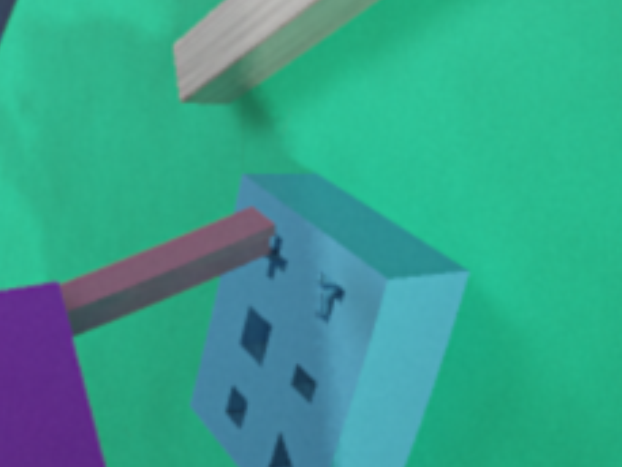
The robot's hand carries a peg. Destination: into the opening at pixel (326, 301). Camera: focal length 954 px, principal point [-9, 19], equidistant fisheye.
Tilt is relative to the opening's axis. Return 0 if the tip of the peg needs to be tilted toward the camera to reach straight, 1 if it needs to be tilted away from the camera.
1
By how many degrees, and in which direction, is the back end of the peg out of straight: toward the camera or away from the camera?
6°, away from the camera
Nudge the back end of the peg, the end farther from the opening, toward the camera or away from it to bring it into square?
Toward the camera
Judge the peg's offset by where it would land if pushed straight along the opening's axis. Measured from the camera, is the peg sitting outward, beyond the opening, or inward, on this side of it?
Outward
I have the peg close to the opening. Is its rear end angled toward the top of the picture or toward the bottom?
Bottom
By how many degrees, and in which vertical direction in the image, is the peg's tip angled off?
19° up
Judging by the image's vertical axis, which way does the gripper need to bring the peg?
Down
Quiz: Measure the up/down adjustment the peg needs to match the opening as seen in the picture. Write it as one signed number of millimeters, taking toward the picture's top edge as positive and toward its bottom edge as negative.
-14 mm
